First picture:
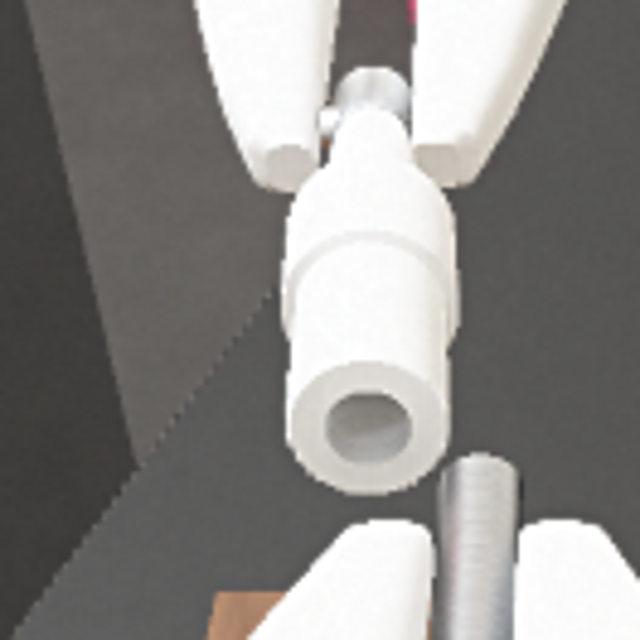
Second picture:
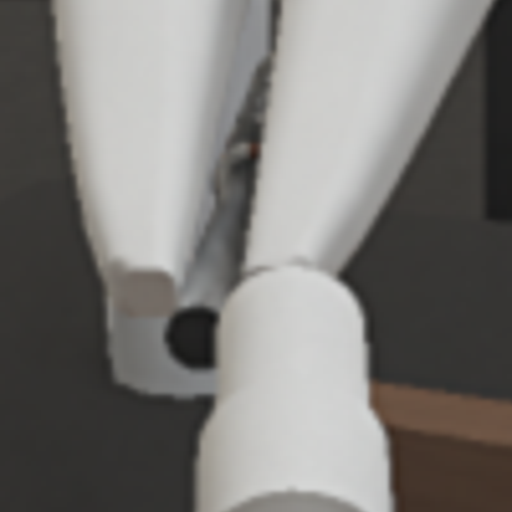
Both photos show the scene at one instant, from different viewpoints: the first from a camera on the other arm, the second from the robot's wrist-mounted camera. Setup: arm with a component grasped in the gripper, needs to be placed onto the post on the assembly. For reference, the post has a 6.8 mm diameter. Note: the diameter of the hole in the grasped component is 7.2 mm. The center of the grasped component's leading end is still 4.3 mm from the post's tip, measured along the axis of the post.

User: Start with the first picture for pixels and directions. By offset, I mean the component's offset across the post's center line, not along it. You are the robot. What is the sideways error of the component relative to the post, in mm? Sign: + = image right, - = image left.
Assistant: -10 mm
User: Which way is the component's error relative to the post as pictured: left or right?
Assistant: Left
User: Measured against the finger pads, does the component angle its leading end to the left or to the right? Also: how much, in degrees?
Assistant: right, 3°
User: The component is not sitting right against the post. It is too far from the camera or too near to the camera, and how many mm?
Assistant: Too near to the camera, by 1 mm.
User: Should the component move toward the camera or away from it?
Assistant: away
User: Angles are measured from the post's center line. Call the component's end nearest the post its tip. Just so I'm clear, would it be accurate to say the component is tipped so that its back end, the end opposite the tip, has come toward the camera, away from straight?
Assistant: No
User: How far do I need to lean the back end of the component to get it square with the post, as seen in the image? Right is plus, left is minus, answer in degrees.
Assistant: 4°
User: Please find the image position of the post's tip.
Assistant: (481, 485)
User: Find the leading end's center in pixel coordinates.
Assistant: (368, 428)
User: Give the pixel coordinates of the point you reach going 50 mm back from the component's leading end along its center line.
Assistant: (372, 177)
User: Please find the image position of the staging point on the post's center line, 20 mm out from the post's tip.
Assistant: (490, 328)
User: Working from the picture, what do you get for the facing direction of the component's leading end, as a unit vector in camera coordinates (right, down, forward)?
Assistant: [0.06, 0.59, -0.80]
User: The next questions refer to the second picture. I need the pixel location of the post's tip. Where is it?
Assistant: (199, 338)
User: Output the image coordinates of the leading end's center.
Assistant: (291, 330)
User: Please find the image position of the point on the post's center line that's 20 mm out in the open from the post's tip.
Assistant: (170, 420)
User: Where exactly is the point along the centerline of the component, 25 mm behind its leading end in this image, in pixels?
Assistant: (293, 486)
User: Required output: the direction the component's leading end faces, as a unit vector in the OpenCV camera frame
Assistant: [-0.03, -0.69, 0.73]
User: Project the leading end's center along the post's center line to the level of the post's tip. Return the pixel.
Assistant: (295, 314)
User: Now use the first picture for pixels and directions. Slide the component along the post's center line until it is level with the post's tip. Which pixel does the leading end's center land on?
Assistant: (364, 464)
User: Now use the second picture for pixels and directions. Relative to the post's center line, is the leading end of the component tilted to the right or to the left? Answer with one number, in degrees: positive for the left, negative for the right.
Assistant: +8
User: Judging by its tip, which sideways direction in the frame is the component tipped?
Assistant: Left
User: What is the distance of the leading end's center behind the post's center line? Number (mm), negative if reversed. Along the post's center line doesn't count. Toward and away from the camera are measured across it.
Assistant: -5
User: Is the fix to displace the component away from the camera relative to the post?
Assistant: Yes
